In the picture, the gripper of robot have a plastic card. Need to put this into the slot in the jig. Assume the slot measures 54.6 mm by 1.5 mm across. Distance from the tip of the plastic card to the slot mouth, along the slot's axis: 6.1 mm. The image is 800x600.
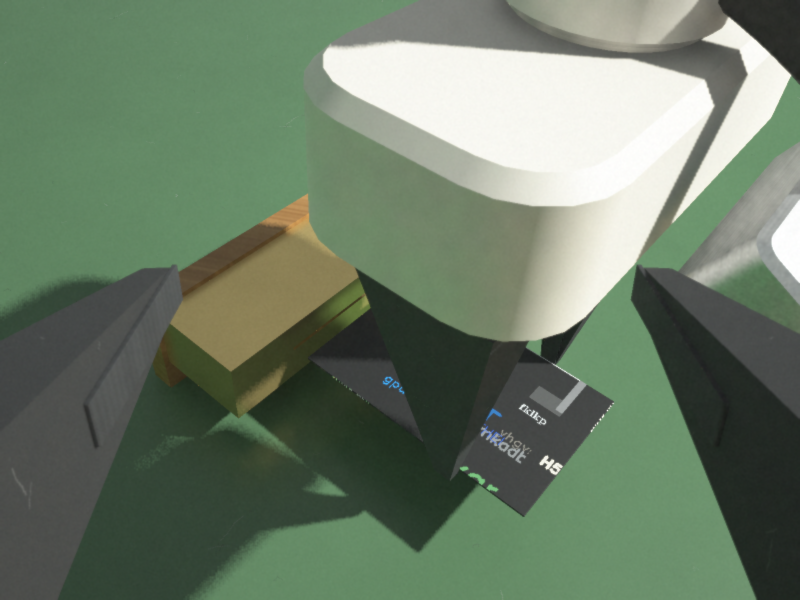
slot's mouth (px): (349, 306)
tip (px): (362, 315)
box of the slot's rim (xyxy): [295, 268, 397, 349]
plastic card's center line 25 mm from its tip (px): (416, 351)
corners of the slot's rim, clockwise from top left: (295, 346), (397, 268), (397, 271), (295, 349)
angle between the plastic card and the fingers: 90 deg
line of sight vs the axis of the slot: 62 deg
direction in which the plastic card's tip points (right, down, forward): [-0.77, -0.49, 0.41]
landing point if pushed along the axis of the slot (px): (349, 306)
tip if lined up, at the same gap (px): (362, 314)
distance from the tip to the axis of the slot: 0.0 mm
